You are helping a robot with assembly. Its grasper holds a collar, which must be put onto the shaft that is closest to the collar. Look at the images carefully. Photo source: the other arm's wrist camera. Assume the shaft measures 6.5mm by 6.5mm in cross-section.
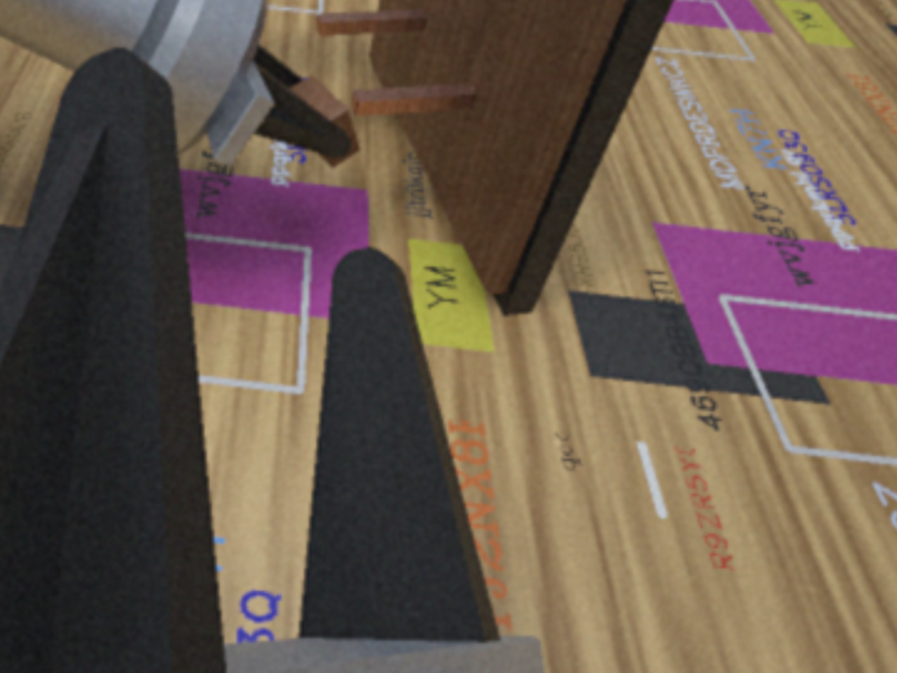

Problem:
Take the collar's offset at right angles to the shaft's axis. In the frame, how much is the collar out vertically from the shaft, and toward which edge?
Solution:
2.8 mm, toward the bottom edge

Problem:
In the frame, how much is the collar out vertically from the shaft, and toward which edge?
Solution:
2.8 mm, toward the bottom edge

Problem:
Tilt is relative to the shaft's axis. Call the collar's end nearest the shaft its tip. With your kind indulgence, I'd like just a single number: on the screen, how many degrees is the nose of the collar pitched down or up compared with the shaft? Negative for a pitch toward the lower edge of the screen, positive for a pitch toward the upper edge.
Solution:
+29°

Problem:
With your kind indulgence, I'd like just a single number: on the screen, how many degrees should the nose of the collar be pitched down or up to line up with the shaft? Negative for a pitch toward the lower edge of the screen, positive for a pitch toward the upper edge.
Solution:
-29°

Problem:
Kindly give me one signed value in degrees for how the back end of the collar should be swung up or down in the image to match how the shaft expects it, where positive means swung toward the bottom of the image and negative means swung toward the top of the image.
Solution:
-29°
